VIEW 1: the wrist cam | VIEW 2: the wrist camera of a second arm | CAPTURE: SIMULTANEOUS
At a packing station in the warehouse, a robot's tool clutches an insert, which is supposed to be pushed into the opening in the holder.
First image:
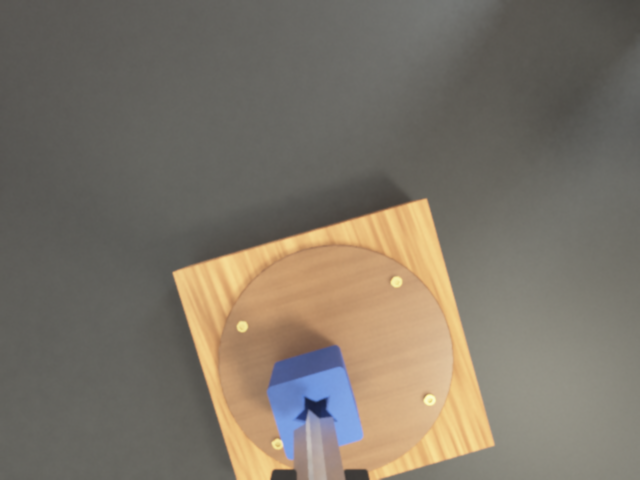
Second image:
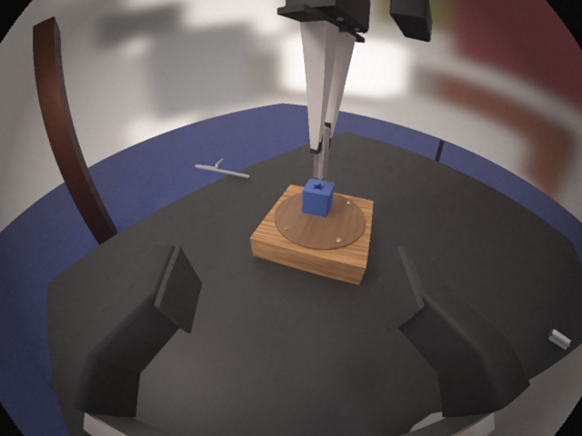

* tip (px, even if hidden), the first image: [315, 429]
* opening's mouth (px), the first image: [315, 413]
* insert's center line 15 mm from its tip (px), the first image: [317, 451]
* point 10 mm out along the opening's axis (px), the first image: [315, 426]
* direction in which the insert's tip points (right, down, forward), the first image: [-0.06, -0.04, 1.00]
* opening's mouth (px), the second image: [319, 186]
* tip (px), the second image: [319, 176]
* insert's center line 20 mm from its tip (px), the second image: [320, 159]
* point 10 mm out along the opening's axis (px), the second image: [319, 178]
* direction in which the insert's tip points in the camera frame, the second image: [0.03, 0.75, 0.67]
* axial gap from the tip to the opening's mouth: 1.2 cm
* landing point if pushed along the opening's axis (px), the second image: [319, 186]
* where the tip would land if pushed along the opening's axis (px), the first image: [315, 413]
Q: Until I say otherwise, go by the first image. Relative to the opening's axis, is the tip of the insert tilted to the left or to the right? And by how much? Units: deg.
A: left, 2°
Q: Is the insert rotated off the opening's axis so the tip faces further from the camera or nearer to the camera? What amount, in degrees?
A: further, 1°
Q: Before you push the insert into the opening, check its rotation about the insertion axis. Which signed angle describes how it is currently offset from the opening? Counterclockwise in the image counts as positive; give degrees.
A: -16°
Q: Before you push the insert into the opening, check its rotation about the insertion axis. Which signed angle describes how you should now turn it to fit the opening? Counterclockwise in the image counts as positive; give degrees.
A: +16°
